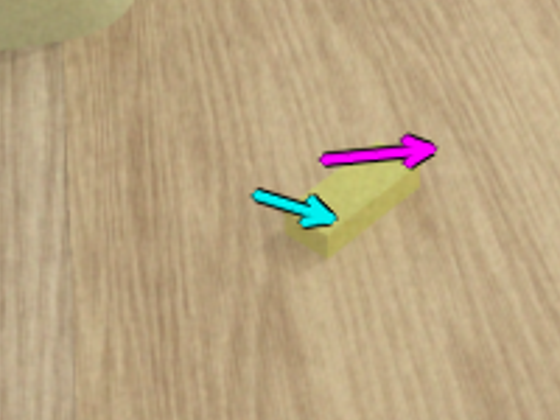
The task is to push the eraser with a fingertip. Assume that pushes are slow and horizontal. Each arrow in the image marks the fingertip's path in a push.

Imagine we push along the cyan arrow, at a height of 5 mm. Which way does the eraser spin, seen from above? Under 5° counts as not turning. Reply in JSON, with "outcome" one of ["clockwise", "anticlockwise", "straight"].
{"outcome": "anticlockwise"}
